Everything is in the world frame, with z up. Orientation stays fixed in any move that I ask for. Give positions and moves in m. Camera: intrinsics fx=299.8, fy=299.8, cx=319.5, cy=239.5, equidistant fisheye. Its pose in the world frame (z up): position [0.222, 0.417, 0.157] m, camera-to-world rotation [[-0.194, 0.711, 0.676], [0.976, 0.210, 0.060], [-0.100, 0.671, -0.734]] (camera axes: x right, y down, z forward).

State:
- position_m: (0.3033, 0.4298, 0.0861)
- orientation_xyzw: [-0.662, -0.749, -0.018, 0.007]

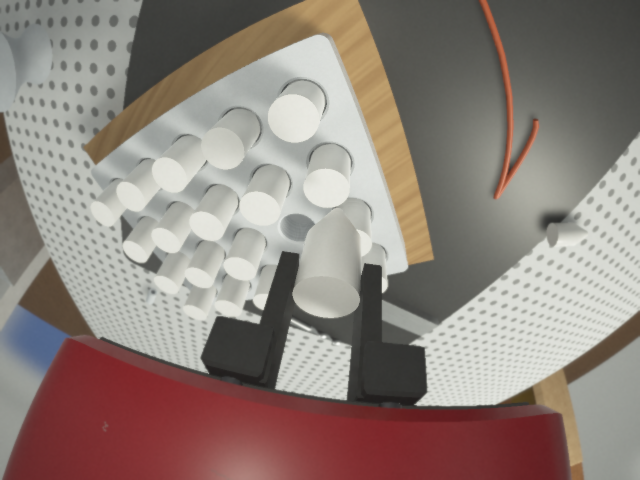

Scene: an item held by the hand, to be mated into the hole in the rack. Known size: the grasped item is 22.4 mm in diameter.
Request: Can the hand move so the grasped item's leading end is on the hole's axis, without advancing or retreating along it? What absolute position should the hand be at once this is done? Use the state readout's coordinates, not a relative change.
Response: (0.3545, 0.4125, 0.0861)
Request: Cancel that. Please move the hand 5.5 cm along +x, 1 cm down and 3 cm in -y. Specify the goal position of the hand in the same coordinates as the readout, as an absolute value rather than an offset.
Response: (0.3583, 0.3998, 0.0761)
